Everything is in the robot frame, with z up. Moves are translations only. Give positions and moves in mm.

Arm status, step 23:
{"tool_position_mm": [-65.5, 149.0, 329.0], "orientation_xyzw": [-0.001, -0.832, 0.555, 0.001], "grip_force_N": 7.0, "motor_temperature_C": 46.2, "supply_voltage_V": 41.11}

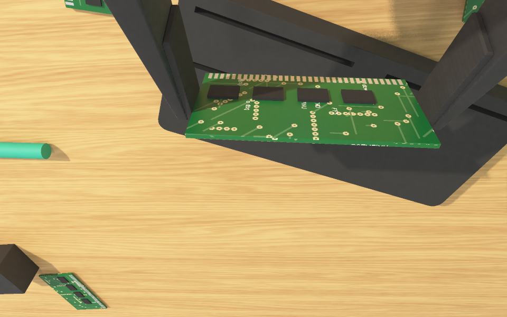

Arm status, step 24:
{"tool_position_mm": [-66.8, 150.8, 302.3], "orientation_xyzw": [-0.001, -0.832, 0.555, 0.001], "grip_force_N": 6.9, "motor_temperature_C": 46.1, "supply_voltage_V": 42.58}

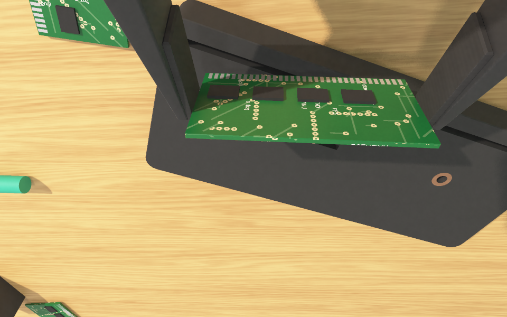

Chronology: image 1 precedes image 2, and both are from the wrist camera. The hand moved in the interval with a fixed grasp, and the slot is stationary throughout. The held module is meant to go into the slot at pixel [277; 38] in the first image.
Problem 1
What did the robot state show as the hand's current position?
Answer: [-66.8, 150.8, 302.3]
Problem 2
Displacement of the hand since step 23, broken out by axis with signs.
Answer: [-1.3, 1.8, -26.7]
